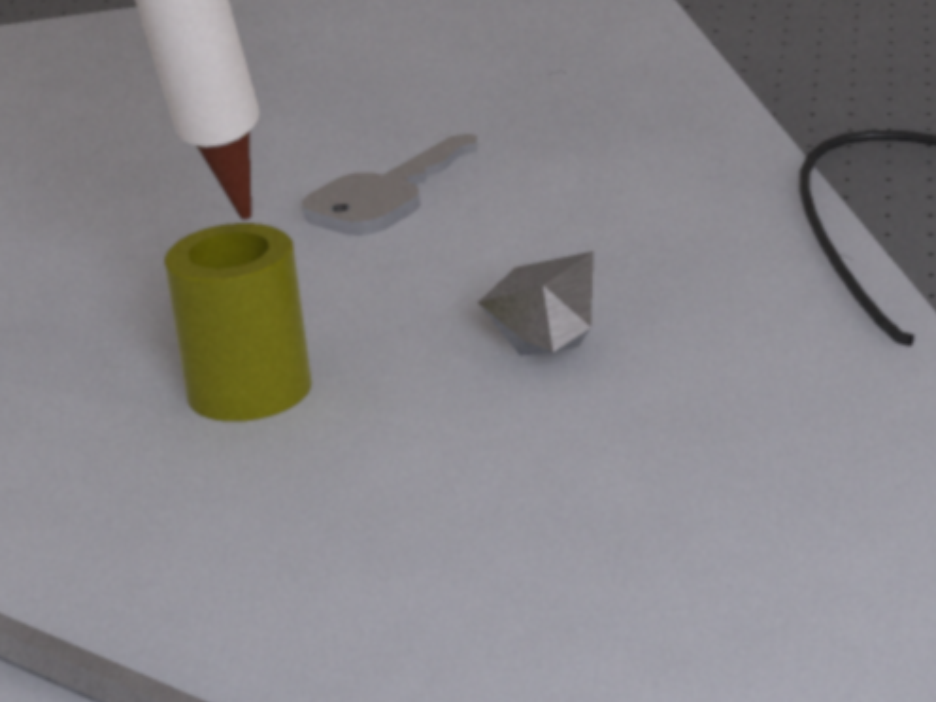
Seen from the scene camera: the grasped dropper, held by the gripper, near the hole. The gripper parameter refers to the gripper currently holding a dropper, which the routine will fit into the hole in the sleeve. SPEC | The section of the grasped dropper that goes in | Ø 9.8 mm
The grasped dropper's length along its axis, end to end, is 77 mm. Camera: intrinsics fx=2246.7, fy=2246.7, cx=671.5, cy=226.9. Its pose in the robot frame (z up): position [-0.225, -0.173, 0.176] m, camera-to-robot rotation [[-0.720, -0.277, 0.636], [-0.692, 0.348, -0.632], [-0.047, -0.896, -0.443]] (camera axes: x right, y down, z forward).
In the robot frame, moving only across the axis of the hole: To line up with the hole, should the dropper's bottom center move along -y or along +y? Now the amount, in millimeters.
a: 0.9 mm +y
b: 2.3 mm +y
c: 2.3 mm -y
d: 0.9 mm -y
b

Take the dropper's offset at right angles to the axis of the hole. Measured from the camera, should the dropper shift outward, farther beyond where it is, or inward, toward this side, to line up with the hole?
Outward

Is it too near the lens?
Yes

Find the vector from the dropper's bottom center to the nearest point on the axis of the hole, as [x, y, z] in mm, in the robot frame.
[3.1, 2.3, 0.0]

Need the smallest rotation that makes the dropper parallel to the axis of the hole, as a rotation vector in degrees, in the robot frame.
[12, 7, 0]

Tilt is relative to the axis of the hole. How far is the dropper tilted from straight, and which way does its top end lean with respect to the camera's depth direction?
13 degrees, top end toward the camera

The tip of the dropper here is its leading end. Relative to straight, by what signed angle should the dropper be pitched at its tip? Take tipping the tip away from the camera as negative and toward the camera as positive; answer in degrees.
+13°

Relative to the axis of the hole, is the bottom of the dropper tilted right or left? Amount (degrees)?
right, 6°

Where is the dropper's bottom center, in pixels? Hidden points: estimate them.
(246, 216)

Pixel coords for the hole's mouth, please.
(228, 250)

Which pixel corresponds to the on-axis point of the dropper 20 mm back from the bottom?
(217, 120)

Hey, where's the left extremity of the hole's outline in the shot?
(188, 255)

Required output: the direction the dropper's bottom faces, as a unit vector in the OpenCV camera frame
[0.10, 0.76, 0.64]

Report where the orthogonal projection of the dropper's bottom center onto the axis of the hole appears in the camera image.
(223, 215)

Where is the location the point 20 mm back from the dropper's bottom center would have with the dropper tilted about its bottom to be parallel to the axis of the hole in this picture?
(229, 104)

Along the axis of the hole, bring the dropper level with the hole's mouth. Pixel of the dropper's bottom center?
(250, 250)
